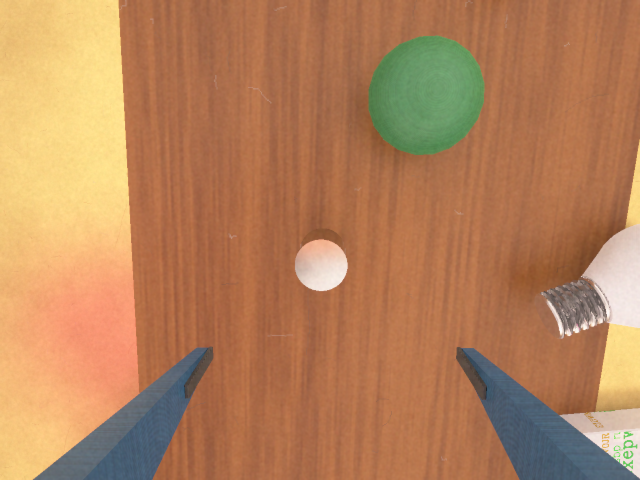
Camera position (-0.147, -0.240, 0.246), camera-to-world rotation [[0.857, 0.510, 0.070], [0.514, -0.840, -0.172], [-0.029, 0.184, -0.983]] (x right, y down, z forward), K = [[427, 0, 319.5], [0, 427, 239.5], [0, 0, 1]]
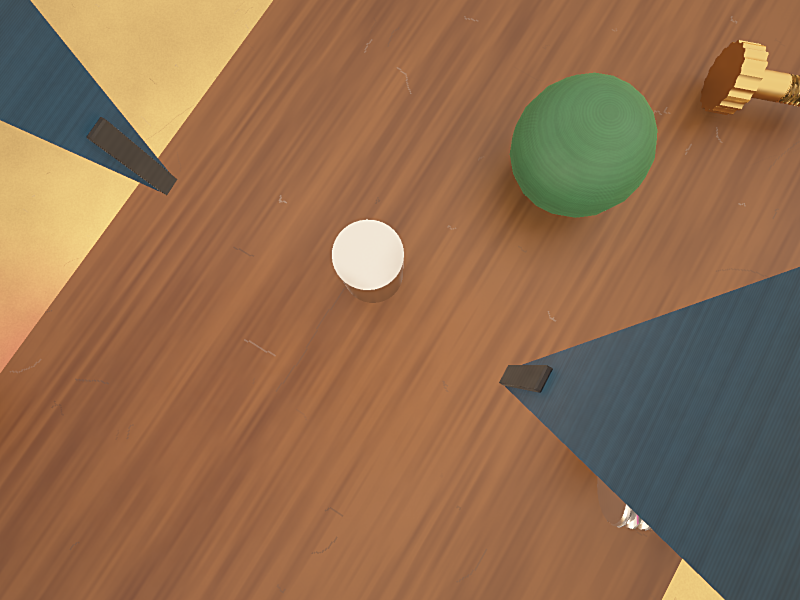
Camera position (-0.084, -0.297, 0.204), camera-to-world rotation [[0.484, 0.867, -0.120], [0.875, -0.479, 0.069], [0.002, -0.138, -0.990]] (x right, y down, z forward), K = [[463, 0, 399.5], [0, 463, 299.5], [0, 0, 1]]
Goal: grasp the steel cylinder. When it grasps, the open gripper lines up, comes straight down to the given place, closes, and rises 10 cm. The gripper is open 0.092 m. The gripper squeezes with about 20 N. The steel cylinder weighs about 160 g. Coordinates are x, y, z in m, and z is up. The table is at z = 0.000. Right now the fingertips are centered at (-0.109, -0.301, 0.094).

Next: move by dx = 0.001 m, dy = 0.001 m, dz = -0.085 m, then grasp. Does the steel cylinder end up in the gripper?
No.

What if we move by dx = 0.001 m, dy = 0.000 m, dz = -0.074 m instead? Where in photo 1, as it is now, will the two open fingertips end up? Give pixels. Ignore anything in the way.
(250, 293) and (418, 293)

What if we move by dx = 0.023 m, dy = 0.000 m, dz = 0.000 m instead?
(264, 381) and (506, 382)

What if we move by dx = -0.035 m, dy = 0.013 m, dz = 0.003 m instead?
(144, 279) and (398, 278)

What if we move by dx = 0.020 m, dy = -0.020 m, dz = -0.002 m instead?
(235, 412) and (467, 414)
